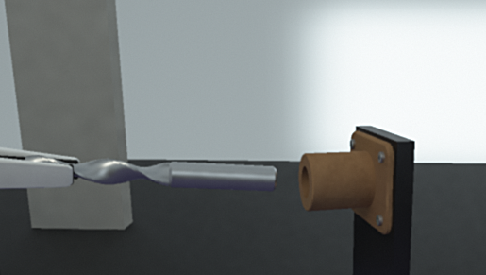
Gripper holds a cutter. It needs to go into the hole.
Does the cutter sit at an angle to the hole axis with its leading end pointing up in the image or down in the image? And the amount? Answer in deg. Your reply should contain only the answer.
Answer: down, 5.3 deg
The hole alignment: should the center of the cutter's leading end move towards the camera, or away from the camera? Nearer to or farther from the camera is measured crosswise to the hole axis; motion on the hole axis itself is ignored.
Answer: towards
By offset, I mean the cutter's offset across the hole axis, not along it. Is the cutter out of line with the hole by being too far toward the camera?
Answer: No
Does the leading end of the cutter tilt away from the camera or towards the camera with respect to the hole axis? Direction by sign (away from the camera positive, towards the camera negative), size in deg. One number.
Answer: -1.3
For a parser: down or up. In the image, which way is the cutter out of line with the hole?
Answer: up
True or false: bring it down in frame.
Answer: True
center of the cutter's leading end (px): [275, 179]
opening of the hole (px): [305, 182]
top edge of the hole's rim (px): [304, 166]
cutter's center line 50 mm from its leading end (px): [142, 173]
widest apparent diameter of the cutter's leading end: 20 px
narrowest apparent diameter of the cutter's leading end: 3 px
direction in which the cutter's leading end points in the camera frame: [0.96, 0.03, 0.26]
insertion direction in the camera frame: [0.96, -0.07, 0.28]
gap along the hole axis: 11.4 mm
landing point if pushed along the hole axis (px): [303, 177]
